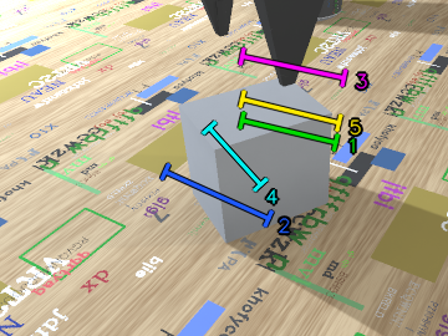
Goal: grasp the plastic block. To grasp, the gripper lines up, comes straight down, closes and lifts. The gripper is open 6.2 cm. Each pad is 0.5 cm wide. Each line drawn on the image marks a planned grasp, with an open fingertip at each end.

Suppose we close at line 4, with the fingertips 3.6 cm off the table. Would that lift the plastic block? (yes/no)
yes
